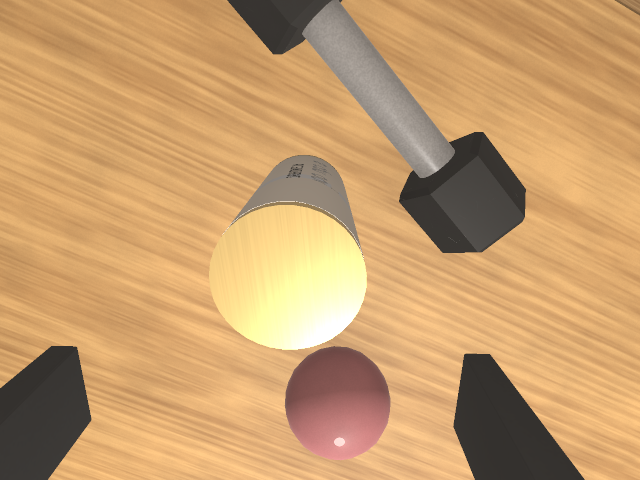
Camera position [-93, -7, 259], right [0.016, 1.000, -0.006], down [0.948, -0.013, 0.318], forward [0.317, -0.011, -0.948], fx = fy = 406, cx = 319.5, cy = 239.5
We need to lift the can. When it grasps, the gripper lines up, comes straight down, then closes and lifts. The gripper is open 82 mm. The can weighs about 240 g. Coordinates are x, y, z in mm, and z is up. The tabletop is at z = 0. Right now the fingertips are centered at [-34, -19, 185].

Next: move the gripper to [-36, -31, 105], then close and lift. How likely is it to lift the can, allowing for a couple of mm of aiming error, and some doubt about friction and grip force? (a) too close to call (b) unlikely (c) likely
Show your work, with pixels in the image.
Open fingertips: [163, 251] and [366, 255]
Their height above the table: 105 mm
Way in: clear.
The fingers overlap it by 29 mm from their tips.
Width at the pads: 55 mm
Once gripped, the pads press on it head-on.
Weight: about 240 g
Center of mass: [298, 225], 1 mm horizontally from the middle of where it's gripped
The pads can hold that.
Answer: c

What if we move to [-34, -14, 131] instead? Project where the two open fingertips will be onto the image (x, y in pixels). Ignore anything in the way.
[184, 282] and [421, 286]

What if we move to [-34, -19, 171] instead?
[113, 348] and [439, 354]

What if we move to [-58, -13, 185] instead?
[86, 283] and [496, 291]

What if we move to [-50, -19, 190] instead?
[53, 331] and [474, 339]
